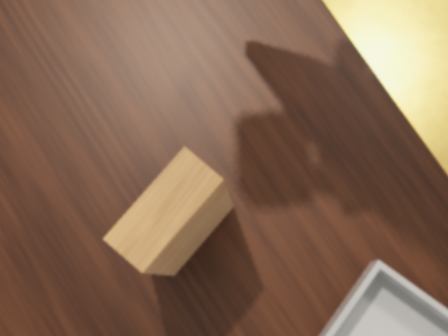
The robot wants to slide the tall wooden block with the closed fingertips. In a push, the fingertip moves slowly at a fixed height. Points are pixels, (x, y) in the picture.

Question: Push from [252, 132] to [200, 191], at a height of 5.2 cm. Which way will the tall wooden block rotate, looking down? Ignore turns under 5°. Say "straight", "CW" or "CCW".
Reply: straight
